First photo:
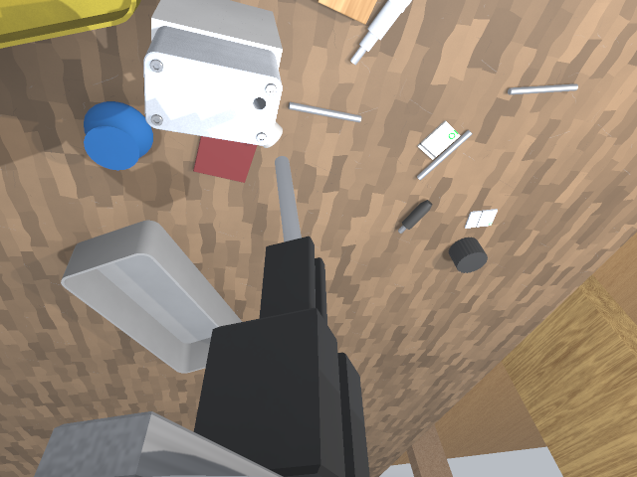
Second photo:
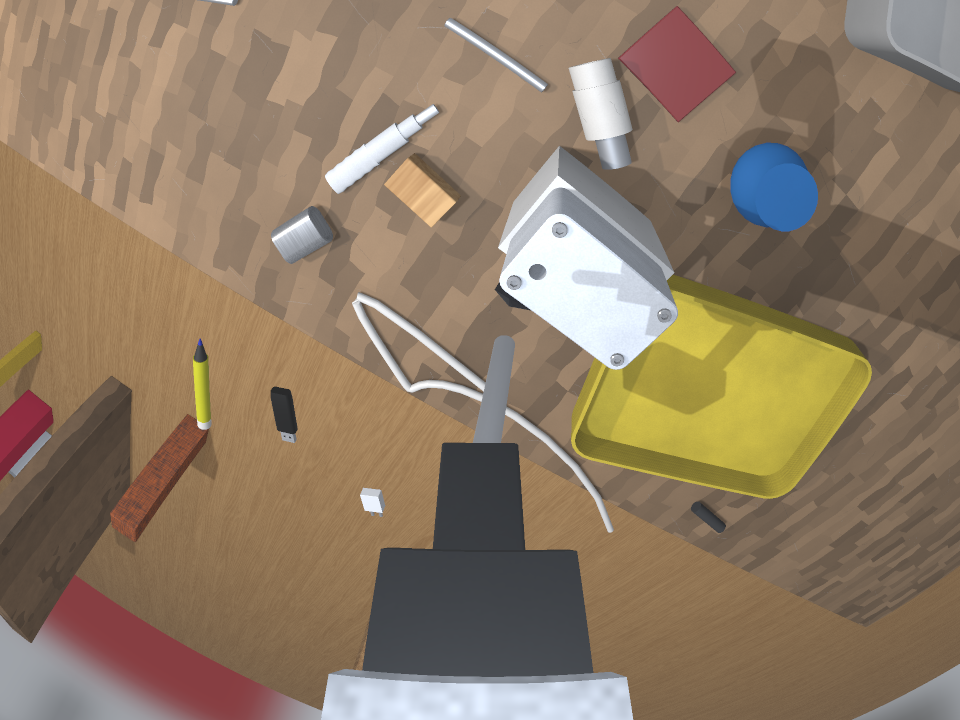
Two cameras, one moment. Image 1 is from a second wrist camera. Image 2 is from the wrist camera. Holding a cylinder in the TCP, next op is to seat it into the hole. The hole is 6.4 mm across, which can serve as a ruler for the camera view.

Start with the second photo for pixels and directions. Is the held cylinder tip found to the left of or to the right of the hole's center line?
Left
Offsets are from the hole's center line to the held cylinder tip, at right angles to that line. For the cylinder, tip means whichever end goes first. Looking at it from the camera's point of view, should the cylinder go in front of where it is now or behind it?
behind
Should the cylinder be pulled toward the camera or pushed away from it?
pushed
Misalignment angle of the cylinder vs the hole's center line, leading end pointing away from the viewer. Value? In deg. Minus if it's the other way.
+2
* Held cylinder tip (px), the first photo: [281, 161]
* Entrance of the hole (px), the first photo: [259, 103]
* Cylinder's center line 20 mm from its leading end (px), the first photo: [286, 194]
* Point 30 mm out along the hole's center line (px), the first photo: [262, 134]
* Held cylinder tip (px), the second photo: [504, 343]
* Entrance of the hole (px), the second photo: [537, 272]
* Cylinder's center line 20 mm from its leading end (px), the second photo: [497, 385]
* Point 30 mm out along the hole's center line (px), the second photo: [532, 311]
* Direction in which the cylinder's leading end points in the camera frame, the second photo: [0.12, -0.53, 0.84]
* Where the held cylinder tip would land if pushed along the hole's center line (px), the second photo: [520, 266]
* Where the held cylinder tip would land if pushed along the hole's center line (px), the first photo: [272, 101]
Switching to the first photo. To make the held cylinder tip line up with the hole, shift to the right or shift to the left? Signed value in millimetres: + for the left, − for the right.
+6.3
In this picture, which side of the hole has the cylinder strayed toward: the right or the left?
It has strayed toward the right.
